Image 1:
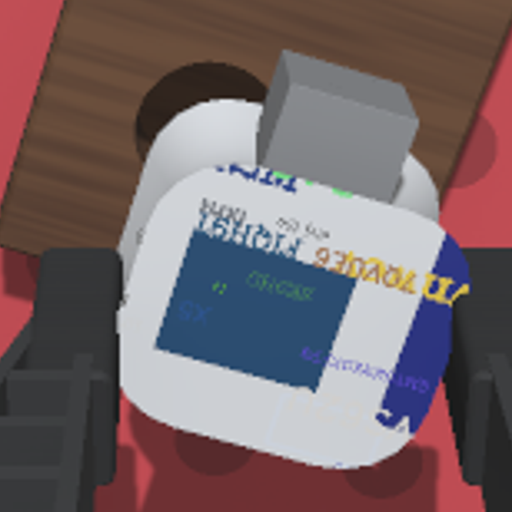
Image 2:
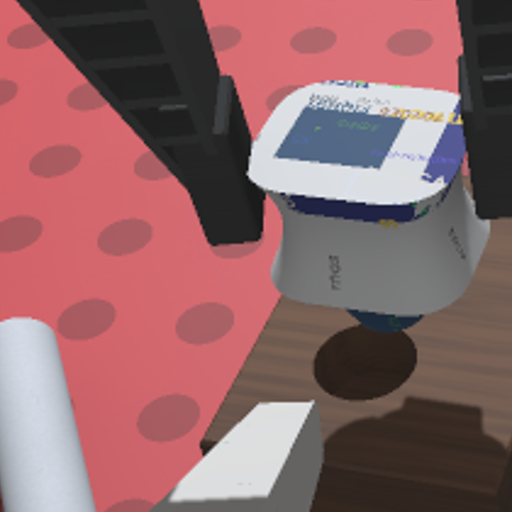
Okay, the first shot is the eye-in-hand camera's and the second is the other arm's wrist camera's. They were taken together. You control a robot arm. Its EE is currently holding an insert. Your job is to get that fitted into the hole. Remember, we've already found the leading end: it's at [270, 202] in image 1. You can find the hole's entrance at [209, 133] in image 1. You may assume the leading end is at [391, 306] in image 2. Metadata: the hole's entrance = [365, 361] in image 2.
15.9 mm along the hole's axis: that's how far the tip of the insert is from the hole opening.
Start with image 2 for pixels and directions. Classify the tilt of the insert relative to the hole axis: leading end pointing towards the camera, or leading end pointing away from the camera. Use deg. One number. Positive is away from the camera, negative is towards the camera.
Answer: -2
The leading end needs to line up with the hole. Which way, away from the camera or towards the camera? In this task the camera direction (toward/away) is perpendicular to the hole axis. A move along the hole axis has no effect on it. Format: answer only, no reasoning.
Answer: Away
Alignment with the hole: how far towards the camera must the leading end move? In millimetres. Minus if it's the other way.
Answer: -4.1
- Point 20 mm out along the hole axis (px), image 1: [212, 190]
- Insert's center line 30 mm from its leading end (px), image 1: [286, 301]
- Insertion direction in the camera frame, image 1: [-0.02, -0.37, 0.93]
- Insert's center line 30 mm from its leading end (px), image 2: [367, 166]
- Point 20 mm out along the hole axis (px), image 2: [348, 280]
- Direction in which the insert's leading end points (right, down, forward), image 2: [0.03, 0.77, 0.64]
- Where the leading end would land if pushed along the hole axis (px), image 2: [403, 370]
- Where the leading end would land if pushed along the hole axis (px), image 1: [264, 156]
